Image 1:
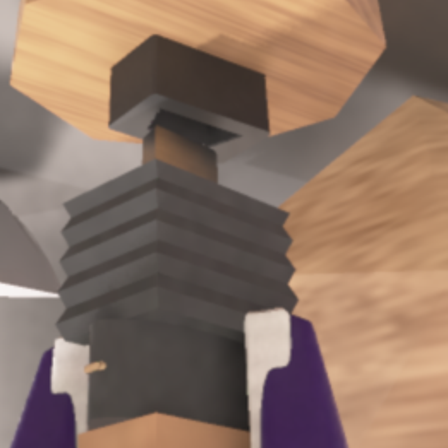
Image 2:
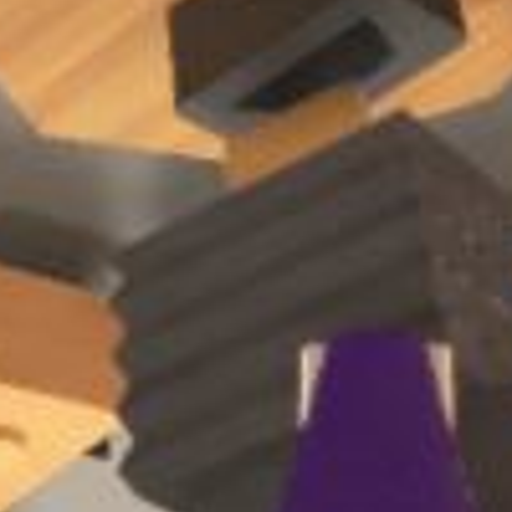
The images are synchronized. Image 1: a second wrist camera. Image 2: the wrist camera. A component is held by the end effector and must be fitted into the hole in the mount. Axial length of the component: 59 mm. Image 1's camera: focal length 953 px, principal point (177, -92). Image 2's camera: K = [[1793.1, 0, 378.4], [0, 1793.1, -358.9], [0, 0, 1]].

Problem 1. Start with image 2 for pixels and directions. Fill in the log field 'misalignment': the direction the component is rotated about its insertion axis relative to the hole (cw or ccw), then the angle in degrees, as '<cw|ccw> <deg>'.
cw 9
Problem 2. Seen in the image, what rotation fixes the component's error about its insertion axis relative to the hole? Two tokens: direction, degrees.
anticlockwise 9
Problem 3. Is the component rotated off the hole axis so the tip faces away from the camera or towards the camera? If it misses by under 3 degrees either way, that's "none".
none
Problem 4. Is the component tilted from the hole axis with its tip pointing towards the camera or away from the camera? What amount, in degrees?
0 degrees
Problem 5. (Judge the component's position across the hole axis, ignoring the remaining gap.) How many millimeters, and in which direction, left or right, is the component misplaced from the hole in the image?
2 mm, left
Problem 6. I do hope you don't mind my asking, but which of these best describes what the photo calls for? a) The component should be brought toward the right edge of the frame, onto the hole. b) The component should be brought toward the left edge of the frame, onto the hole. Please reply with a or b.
a
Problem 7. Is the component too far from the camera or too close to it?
Too far from the camera, by 1 mm.
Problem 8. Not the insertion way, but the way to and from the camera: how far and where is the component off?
1 mm too far from the camera
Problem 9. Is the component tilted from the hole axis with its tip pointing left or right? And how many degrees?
left, 1 degree
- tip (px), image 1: (176, 142)
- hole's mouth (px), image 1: (189, 130)
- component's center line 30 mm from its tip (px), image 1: (182, 392)
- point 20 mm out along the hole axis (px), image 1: (193, 282)
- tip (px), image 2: (302, 119)
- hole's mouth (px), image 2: (321, 76)
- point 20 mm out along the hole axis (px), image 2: (363, 341)
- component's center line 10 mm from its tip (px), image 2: (321, 246)
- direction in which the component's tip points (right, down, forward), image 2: [-0.16, -0.65, 0.74]
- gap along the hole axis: 2 mm
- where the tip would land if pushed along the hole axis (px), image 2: (297, 91)
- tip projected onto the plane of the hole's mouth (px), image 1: (176, 126)
